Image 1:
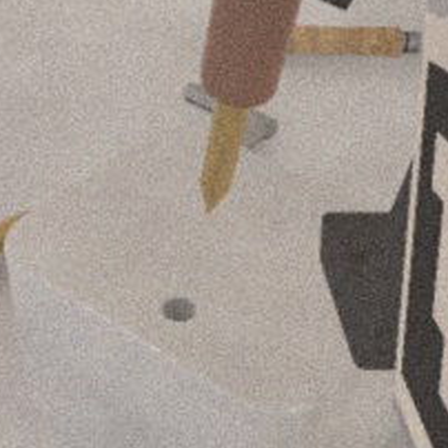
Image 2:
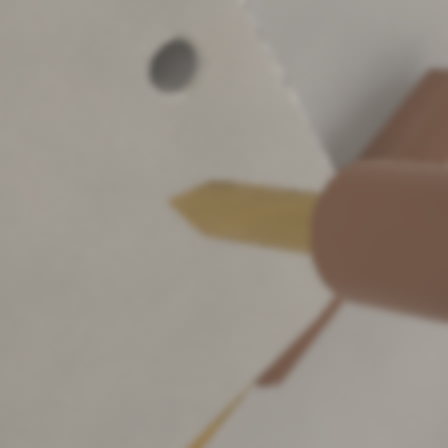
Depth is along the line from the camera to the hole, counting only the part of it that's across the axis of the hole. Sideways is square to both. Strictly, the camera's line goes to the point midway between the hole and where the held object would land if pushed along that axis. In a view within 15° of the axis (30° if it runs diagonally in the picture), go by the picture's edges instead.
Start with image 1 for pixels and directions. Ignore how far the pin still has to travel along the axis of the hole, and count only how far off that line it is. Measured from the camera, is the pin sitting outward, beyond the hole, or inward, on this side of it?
Outward
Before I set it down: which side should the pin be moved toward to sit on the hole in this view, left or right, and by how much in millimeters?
Left, 5.1 millimeters
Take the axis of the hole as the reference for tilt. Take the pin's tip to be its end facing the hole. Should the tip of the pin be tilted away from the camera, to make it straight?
No
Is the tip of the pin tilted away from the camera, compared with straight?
Yes
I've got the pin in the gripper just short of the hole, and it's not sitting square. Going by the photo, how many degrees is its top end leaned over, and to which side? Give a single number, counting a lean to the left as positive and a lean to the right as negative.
-7°
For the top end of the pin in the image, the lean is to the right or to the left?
right
